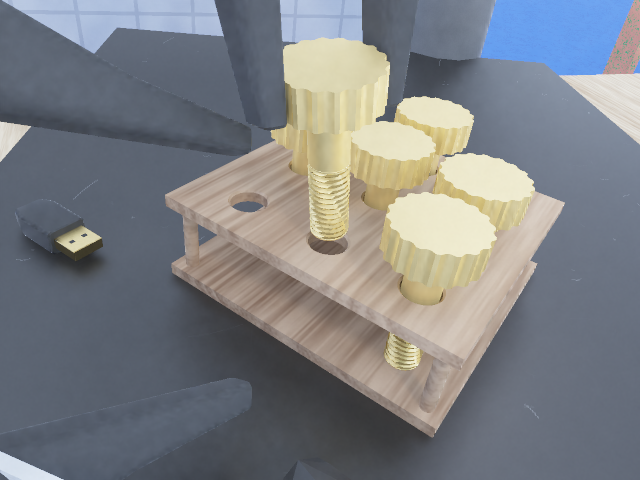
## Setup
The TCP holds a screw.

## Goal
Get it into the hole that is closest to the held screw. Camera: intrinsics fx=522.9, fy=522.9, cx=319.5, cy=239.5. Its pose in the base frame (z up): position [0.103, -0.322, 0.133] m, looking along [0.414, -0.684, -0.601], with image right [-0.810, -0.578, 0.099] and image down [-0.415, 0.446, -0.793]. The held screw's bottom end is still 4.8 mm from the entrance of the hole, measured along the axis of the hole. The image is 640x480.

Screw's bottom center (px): (329, 228)
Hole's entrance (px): (328, 240)
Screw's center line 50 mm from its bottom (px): (328, 76)
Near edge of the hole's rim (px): (326, 253)
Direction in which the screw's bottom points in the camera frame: [0.01, 0.72, 0.70]
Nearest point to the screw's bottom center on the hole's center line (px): (329, 228)
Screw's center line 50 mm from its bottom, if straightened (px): (351, 67)
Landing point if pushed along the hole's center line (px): (327, 240)

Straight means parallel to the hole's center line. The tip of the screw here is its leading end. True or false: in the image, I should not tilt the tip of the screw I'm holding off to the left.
False

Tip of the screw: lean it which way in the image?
Left

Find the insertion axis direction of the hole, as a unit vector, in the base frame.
[0.00, 0.00, -1.00]

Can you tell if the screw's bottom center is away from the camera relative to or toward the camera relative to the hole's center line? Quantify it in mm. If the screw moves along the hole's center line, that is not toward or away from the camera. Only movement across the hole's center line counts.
Toward, 0.2 mm

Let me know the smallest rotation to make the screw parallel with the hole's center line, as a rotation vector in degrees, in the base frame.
[9, -1, 0]

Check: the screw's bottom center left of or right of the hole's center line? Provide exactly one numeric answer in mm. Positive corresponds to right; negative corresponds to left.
-0.2

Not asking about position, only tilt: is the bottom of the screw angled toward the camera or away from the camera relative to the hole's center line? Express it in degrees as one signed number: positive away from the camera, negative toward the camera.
+8

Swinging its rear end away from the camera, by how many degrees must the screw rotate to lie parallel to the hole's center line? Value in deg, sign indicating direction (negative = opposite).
+8
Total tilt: 10 degrees
